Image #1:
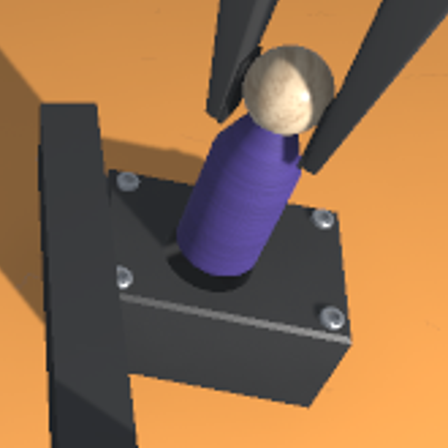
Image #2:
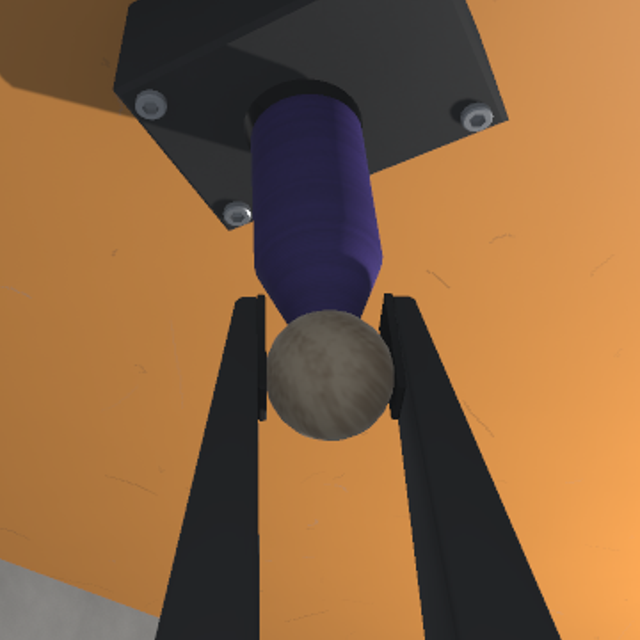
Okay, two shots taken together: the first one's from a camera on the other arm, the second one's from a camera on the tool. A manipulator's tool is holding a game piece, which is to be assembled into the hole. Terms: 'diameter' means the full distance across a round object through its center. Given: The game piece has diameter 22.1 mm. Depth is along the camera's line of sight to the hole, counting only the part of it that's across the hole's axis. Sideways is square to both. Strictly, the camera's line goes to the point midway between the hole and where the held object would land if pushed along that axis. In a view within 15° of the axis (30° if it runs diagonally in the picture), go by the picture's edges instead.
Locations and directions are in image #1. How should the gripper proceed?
Shift the game piece 1.1 mm towards the camera. Then slide it straight in.
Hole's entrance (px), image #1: [208, 255]
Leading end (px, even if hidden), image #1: [216, 243]
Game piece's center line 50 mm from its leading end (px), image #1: [279, 109]
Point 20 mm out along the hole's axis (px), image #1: [230, 206]
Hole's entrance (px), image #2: [302, 128]
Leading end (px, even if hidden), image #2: [306, 137]
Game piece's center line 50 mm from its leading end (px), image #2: [325, 342]
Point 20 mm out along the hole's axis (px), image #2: [307, 195]
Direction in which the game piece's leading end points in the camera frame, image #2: [-0.03, -0.74, 0.67]
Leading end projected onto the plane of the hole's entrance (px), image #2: [305, 123]
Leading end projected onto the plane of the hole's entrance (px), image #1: [212, 253]
